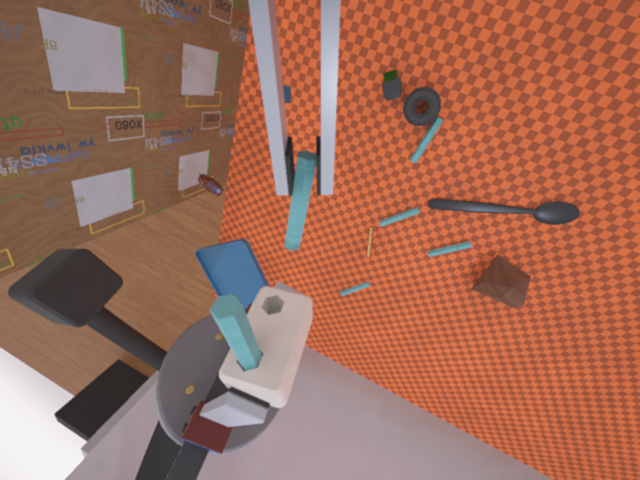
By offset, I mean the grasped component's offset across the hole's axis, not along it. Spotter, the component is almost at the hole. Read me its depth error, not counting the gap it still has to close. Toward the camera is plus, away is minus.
-31.7 mm
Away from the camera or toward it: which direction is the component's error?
Away from the camera.
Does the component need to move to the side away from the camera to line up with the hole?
No
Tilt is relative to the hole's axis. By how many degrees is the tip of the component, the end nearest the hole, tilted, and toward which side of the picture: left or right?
11° to the left
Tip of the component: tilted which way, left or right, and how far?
11° to the left
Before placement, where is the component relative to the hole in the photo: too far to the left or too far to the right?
It's too far to the right.
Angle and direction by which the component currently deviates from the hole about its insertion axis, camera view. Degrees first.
15° counterclockwise
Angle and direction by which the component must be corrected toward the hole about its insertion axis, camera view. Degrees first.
15° clockwise
